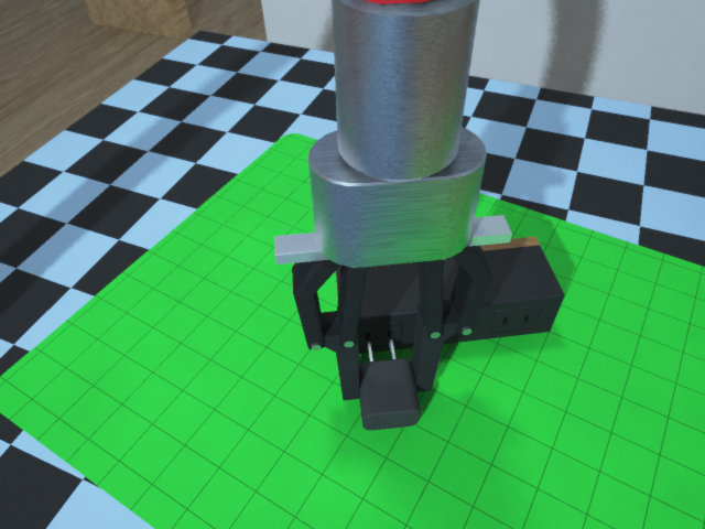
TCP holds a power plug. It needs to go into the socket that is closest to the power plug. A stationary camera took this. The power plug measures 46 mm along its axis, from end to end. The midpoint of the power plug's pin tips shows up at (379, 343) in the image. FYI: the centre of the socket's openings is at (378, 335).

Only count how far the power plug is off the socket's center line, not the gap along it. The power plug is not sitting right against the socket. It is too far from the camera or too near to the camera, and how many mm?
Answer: Too far from the camera, by 5 mm.

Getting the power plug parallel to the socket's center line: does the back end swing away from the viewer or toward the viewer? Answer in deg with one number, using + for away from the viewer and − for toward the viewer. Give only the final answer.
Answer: -6

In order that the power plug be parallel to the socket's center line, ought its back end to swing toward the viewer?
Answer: yes

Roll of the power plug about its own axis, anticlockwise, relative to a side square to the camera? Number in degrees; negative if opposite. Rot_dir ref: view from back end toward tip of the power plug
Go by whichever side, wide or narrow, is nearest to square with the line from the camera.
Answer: -6
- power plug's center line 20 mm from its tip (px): (384, 375)
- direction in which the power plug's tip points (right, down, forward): [-0.10, -0.80, 0.60]
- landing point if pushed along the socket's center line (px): (379, 340)
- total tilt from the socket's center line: 6 degrees
